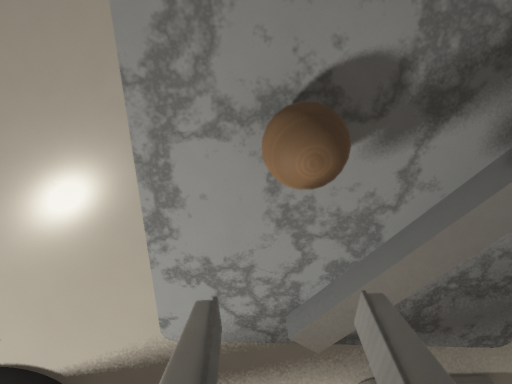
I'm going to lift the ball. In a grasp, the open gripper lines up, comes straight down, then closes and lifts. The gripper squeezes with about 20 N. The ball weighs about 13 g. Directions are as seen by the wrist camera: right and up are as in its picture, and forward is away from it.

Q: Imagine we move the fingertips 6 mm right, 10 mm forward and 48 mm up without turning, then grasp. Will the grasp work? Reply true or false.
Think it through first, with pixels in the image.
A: Open fingertips: [241, 167] and [363, 163]
Their height above the table: 30 mm
Way in: clear.
The fingers overlap it by 5 mm from their tips.
They meet a corner or a slope.
That's too steep for friction to hold.
Answer: false
